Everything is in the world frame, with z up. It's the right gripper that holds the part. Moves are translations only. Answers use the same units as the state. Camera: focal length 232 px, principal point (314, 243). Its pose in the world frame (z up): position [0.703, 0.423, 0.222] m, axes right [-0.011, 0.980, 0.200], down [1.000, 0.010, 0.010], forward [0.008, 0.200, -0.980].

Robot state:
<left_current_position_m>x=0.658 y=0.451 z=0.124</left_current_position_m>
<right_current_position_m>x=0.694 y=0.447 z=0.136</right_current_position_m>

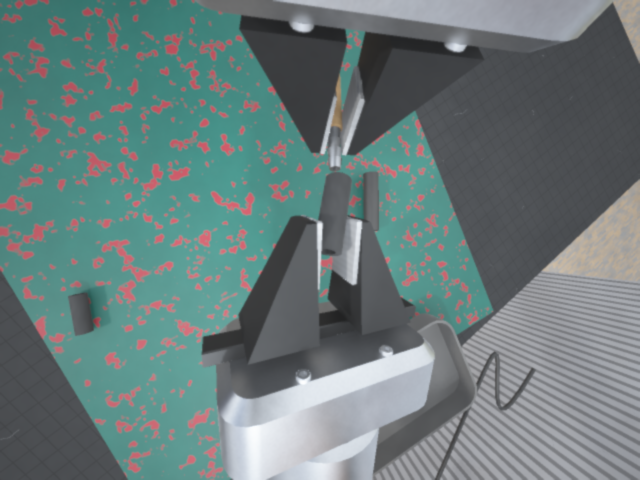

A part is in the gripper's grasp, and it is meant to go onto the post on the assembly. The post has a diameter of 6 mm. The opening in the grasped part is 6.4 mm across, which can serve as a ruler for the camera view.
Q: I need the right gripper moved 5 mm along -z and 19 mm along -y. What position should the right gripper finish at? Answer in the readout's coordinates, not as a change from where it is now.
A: x=0.694 y=0.428 z=0.131
